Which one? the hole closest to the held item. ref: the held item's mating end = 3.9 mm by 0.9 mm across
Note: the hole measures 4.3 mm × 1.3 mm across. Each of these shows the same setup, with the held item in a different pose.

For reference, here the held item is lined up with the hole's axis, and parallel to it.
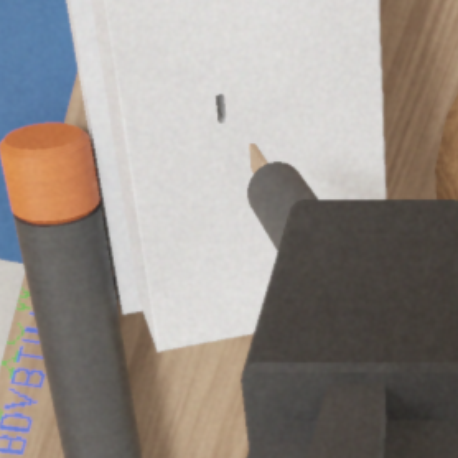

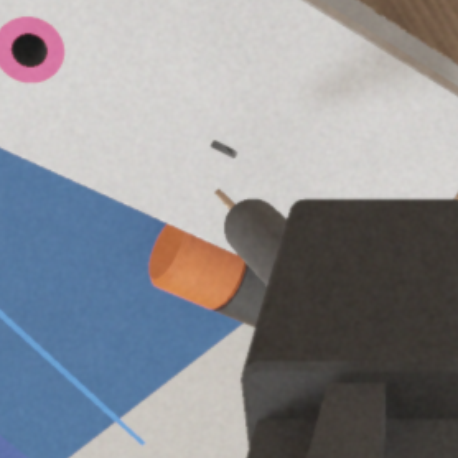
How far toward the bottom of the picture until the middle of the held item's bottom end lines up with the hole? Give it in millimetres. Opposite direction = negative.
1.0
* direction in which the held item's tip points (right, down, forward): [-0.45, -0.38, 0.81]
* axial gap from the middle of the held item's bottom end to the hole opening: 20.0 mm

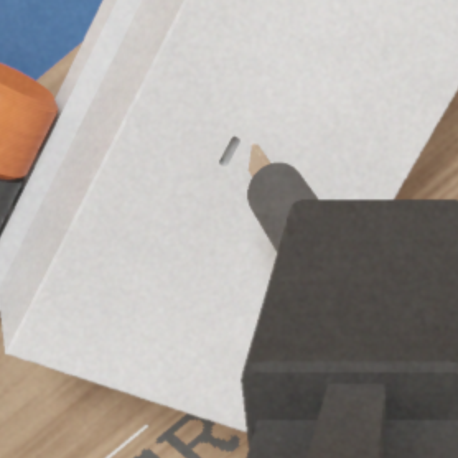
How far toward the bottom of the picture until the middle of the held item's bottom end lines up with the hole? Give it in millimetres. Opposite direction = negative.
-0.4
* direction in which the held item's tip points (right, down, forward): [-0.37, -0.48, 0.79]
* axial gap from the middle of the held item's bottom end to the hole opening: 2.4 mm

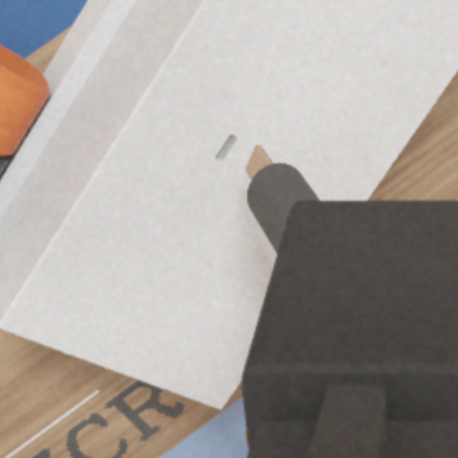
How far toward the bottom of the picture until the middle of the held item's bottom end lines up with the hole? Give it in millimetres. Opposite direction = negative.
3.5
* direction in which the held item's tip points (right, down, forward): [-0.37, -0.48, 0.79]
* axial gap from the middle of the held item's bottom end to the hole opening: 11.3 mm

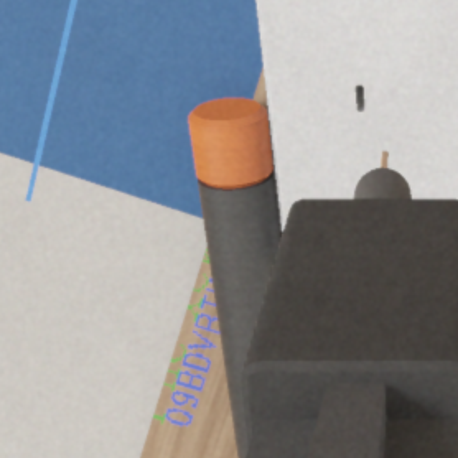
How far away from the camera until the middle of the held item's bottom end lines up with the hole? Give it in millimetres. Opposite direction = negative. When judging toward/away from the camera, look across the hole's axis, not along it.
0.7
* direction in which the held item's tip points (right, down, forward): [-0.04, -0.48, 0.88]
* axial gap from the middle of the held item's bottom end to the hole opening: 27.5 mm
